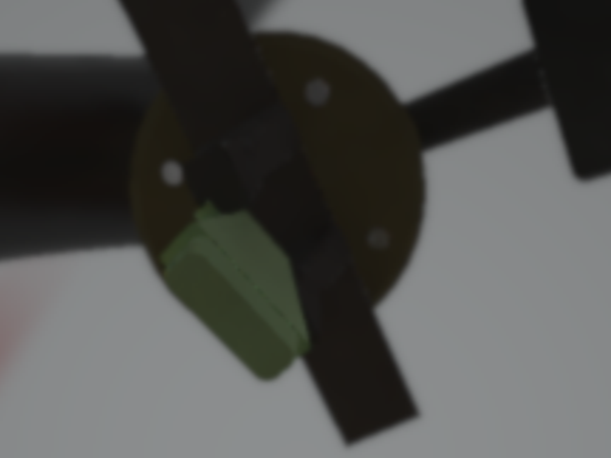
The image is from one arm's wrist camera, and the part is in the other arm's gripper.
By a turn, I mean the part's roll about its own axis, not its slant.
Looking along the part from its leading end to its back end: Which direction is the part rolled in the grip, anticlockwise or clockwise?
Anticlockwise

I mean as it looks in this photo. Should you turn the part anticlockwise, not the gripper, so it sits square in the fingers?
No

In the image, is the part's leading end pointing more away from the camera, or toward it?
Toward

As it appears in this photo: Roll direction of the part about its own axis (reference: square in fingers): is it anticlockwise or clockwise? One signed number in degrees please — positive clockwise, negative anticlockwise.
-16

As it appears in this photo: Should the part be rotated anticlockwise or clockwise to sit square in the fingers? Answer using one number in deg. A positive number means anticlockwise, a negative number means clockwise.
-16
